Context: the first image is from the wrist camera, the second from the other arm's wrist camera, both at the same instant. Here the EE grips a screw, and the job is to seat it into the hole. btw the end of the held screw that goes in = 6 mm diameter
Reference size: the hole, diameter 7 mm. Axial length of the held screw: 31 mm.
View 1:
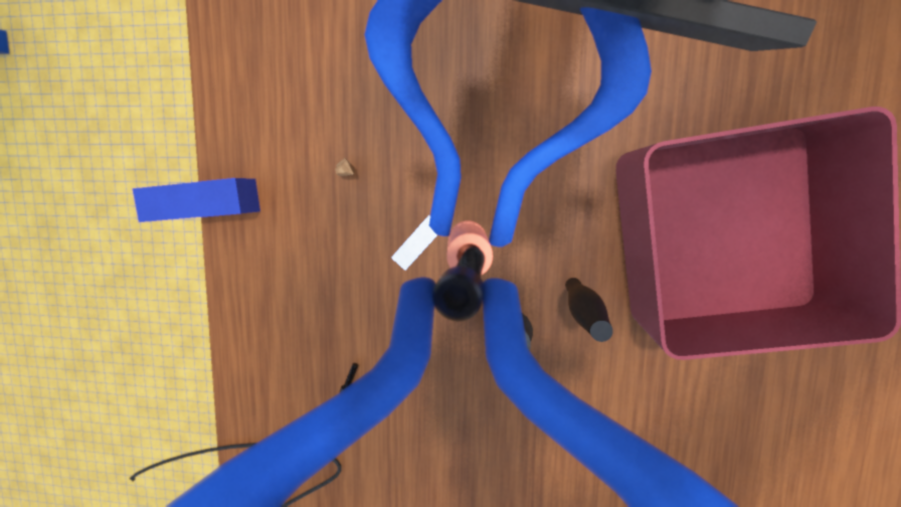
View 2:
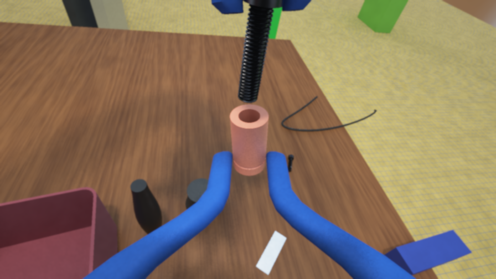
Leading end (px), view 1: (473, 258)
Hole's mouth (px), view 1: (469, 256)
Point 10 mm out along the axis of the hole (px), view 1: (470, 265)
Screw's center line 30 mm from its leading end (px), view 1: (457, 297)
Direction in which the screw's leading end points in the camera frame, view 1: [0.15, -0.24, 0.96]
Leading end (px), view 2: (247, 97)
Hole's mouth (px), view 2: (249, 115)
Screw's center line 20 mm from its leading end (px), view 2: (258, 25)
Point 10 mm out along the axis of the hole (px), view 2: (249, 88)
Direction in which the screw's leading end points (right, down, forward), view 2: [-0.14, 0.74, 0.66]
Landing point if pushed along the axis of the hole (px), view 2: (247, 118)
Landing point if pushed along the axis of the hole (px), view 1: (472, 251)

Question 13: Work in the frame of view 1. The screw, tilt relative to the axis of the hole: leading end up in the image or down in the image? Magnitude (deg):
Up, 0.8°

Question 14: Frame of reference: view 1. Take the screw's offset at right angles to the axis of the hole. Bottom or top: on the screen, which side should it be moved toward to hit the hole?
bottom

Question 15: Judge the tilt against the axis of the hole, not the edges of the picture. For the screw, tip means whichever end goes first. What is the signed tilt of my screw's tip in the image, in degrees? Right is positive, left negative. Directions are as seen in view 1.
8.2°

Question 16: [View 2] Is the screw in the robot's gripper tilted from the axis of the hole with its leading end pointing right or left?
Left

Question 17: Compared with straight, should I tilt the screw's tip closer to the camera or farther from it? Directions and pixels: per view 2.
Farther from the camera.

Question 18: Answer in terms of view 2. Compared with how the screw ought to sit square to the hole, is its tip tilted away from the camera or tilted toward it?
Toward it
